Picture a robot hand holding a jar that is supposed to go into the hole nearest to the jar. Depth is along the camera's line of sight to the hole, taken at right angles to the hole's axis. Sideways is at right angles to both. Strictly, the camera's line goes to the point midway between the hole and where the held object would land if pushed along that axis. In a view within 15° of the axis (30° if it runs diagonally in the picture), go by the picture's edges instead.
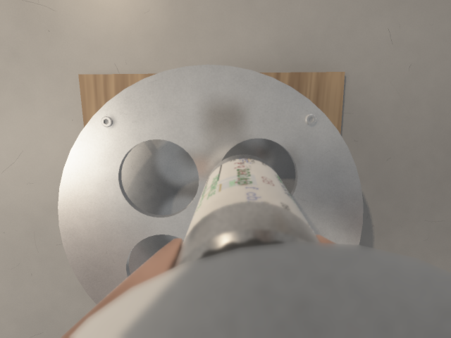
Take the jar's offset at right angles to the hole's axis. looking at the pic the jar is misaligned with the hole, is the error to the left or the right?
to the left
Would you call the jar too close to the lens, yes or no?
No
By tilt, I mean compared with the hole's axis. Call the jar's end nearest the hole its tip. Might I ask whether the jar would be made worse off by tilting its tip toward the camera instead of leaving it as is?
Yes
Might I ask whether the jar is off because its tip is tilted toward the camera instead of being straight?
Yes
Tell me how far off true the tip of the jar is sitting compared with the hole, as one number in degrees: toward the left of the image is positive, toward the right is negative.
-4°
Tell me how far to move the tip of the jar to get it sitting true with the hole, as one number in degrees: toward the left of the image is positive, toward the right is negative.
4°
